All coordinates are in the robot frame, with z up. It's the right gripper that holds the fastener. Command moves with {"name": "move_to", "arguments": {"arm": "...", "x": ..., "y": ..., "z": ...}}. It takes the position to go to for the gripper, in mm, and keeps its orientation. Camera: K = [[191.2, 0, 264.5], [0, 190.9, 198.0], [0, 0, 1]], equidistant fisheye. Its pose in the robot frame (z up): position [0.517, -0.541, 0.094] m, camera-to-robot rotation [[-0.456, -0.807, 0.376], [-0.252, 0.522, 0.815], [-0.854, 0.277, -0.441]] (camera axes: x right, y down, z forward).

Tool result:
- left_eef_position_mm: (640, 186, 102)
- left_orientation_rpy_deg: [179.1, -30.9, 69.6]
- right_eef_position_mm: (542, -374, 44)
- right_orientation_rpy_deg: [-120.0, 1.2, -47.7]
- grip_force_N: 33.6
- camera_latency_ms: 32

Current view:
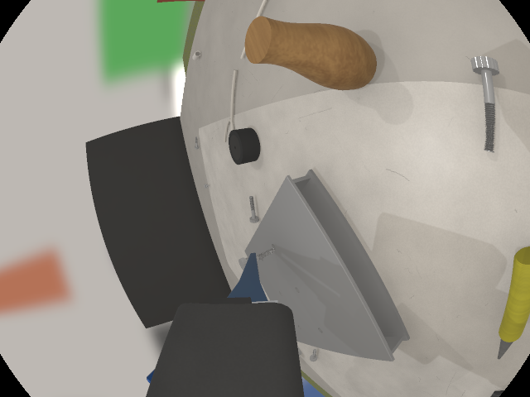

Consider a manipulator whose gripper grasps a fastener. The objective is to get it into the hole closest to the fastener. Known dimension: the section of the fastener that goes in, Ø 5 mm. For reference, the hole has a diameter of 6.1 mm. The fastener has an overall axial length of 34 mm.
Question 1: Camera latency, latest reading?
32 ms
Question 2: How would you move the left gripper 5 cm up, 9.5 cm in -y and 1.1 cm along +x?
{"name": "move_to", "arguments": {"arm": "left", "x": 651, "y": 91, "z": 152}}
